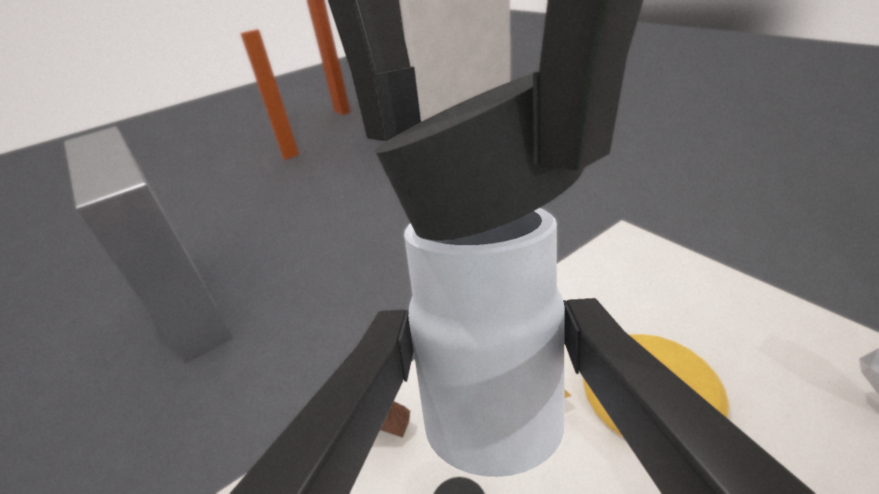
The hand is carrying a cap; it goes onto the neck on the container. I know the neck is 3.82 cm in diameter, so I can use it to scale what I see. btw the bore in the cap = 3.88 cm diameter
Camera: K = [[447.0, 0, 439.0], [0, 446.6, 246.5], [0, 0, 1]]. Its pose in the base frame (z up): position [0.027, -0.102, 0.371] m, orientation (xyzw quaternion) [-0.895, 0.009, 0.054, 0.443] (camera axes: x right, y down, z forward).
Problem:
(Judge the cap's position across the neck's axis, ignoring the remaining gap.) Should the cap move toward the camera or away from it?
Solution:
away

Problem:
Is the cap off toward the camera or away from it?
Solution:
toward

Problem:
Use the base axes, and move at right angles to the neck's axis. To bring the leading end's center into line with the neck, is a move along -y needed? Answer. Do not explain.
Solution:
No

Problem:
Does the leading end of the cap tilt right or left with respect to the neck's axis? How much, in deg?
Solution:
Right, 18°

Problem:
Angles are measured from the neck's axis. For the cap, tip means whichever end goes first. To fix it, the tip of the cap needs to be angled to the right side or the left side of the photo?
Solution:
It needs to be angled to the left side.

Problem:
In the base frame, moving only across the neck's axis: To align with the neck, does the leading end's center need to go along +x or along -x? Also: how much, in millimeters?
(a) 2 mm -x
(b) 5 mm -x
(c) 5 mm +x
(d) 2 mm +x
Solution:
b

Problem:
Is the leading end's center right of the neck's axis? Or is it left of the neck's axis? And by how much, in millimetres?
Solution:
Right, 5 mm

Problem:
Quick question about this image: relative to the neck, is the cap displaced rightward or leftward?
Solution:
It's displaced rightward.

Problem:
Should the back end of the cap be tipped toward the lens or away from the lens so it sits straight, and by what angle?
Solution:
Away from the lens, 2°

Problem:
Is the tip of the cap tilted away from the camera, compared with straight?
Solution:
Yes

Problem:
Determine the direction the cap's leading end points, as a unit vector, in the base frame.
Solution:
[0.32, -0.24, -0.92]

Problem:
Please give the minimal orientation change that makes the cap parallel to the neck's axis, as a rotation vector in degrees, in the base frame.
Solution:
[-1, 17, -5]

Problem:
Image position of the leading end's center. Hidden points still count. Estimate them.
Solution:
[495, 195]

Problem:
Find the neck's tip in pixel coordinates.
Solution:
[478, 222]

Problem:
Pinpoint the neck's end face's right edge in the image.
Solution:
[552, 217]

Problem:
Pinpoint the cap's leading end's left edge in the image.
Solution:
[415, 226]

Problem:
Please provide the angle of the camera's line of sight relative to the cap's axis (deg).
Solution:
73°

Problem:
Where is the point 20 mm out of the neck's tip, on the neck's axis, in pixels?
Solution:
[472, 142]

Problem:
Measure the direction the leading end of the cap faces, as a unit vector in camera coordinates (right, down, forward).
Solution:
[0.41, 0.85, 0.34]

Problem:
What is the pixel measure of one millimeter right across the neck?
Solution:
4.0

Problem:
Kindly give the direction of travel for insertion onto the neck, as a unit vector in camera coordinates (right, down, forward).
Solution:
[0.10, 0.93, 0.36]

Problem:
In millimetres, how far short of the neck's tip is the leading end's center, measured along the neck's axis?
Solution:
7 mm

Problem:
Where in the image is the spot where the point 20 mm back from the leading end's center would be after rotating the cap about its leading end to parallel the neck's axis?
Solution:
[490, 109]
